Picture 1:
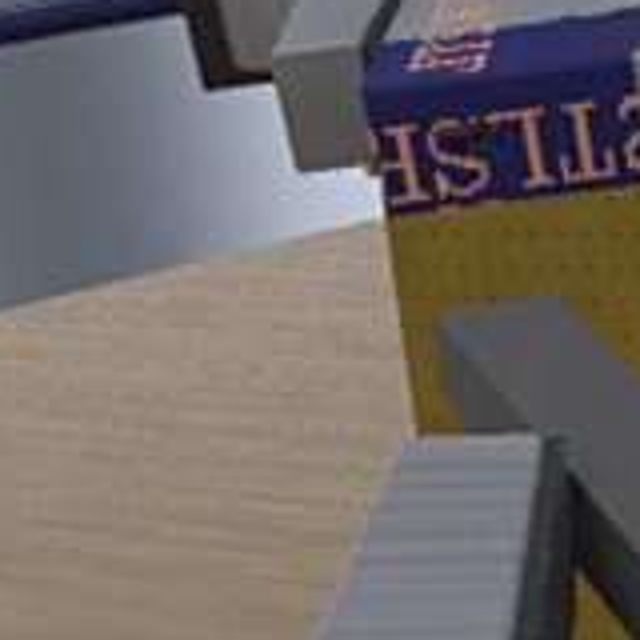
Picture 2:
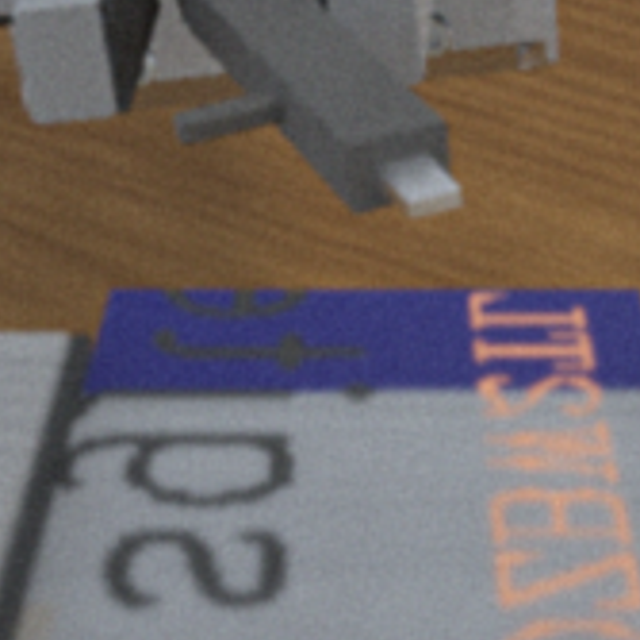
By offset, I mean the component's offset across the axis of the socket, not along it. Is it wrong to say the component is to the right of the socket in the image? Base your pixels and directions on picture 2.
Yes
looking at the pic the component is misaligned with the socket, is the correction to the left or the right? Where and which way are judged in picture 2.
to the right
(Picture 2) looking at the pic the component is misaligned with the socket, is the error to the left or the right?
to the left
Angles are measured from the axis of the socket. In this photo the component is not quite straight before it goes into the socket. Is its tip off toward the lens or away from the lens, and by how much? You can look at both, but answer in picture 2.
Away from the lens, 5°
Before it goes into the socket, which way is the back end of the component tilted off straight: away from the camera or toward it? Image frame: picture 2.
The back end is tilted 5° toward the camera.
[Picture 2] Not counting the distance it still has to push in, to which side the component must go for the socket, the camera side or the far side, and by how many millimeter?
To the camera side, 2.3 mm.
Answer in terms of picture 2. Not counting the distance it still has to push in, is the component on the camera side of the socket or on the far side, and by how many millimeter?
On the far side, 2.3 mm.
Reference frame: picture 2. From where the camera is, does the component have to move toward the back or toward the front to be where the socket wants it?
front
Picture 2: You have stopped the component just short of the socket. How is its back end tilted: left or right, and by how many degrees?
Left, 21°
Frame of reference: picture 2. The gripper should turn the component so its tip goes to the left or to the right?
So the tip goes to the left.
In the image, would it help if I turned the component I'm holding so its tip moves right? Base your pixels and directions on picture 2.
No
